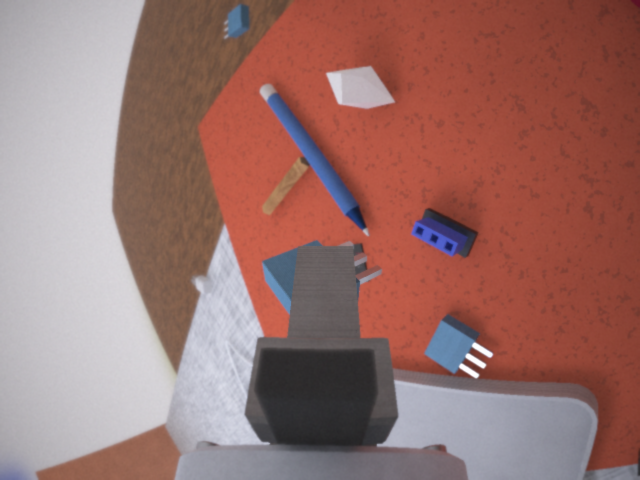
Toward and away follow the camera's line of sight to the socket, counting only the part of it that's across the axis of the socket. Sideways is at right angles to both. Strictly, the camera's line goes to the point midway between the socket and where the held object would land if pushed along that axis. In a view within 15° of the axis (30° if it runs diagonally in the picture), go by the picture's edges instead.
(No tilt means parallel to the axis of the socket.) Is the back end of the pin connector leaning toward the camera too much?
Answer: No

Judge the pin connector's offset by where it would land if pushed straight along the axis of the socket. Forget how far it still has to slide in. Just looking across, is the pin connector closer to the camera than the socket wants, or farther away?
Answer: farther away

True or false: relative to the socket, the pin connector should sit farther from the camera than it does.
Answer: False

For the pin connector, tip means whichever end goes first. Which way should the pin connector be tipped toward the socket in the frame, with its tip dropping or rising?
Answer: dropping

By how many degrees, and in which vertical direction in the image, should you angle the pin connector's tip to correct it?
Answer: 2° down

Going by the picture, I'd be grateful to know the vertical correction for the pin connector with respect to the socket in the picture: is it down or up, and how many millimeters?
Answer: Down, 4.1 mm
